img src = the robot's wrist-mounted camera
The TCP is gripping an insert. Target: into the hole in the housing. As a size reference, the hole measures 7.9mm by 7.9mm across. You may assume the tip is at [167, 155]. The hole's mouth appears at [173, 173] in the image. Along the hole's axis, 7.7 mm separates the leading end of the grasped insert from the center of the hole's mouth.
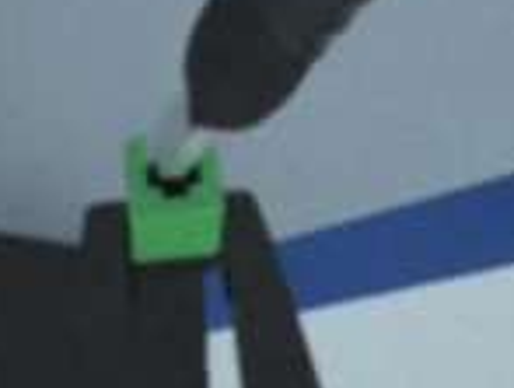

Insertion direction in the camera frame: [-0.14, 0.46, 0.88]
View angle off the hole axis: 27 deg
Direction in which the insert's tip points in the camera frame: [-0.47, 0.44, 0.77]
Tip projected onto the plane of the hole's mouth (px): [167, 178]
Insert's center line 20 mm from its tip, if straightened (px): [168, 81]
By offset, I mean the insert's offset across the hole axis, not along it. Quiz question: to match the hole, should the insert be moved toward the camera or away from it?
Away from it
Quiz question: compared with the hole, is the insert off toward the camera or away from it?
Toward it
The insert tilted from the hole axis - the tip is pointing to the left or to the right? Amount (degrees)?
20 deg left
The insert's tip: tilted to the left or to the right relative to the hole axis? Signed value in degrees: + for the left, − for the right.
20
